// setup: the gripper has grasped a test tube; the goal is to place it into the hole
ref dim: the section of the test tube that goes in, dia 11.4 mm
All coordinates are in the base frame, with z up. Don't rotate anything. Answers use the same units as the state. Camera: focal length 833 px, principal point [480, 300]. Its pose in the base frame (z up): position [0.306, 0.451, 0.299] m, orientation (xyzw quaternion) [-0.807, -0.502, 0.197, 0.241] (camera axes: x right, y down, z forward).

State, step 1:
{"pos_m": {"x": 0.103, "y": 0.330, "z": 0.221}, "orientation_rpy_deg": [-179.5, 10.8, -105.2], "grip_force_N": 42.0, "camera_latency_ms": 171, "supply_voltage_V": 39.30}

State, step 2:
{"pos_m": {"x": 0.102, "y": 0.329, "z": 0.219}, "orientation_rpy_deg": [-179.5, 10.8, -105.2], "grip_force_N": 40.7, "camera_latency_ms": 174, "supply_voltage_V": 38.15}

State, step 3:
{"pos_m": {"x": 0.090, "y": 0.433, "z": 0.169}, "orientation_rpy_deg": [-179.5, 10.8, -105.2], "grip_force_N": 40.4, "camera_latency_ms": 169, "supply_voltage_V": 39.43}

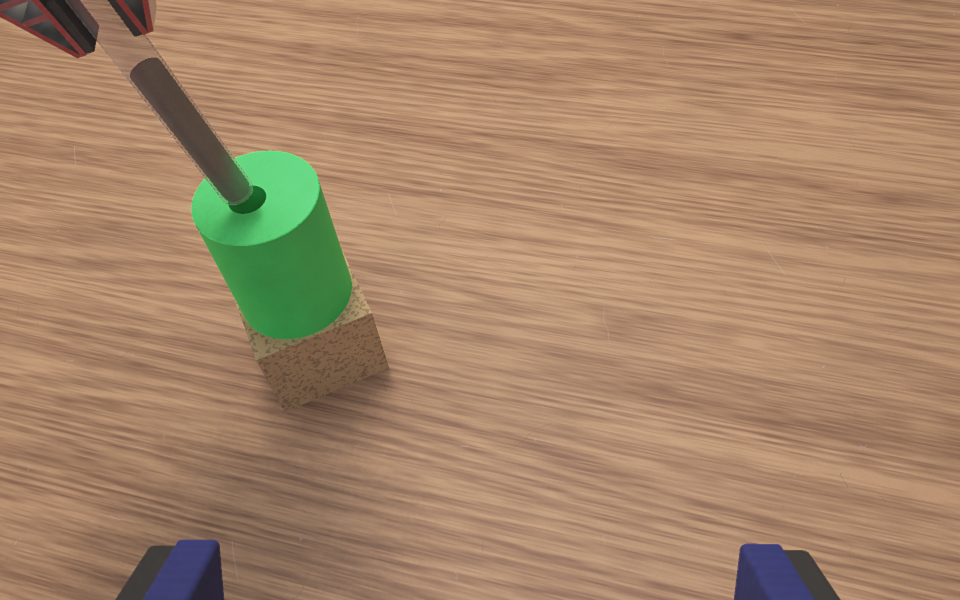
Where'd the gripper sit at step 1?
{"x": 0.103, "y": 0.330, "z": 0.221}
